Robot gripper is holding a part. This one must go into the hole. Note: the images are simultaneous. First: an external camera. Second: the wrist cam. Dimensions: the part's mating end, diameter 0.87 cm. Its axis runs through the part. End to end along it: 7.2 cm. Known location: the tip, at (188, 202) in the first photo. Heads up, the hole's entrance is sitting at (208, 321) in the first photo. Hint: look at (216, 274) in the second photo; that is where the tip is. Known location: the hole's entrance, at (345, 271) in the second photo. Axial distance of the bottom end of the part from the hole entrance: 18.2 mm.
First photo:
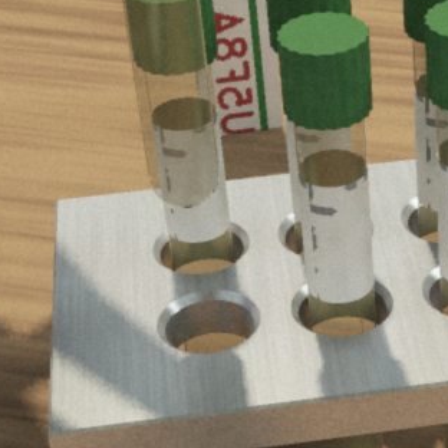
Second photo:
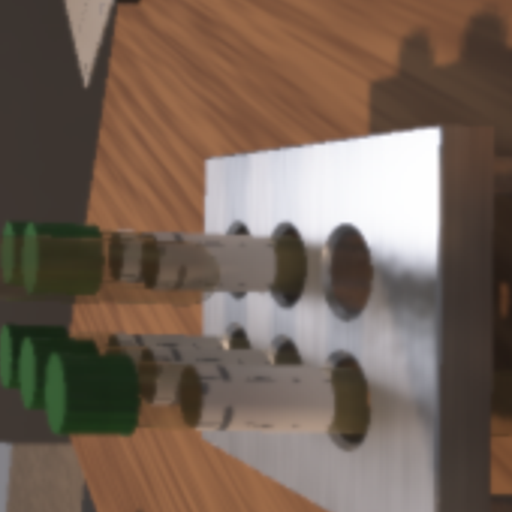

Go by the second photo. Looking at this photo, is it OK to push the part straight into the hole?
Yes. It's lined up and straight, so push it straight in.
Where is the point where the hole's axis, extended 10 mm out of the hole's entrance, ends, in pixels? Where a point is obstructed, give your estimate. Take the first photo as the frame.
(200, 258)
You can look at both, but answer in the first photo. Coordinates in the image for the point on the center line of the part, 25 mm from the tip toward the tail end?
(163, 21)
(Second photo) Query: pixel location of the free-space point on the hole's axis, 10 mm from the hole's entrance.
(274, 269)
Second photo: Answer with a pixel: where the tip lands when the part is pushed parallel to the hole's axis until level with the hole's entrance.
(347, 277)
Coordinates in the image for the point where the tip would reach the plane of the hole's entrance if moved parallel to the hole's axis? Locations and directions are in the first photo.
(203, 317)
